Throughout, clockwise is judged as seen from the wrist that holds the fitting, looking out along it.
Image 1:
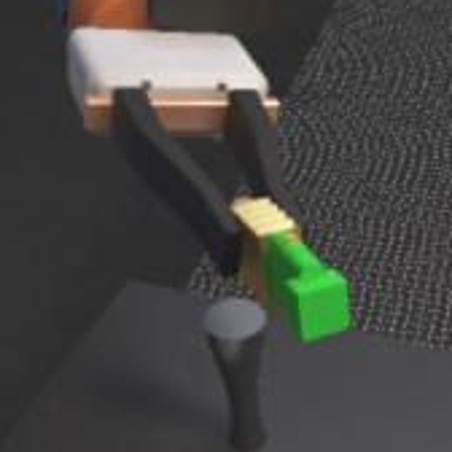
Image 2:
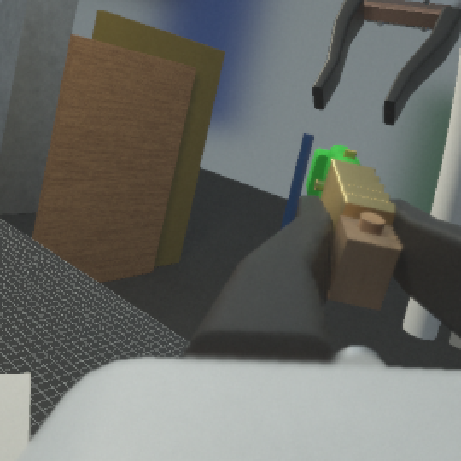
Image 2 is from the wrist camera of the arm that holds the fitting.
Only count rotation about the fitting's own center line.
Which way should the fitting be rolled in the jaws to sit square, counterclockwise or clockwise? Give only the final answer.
counterclockwise
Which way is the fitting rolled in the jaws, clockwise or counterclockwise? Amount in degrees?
clockwise, 11°
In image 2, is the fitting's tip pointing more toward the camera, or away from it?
away
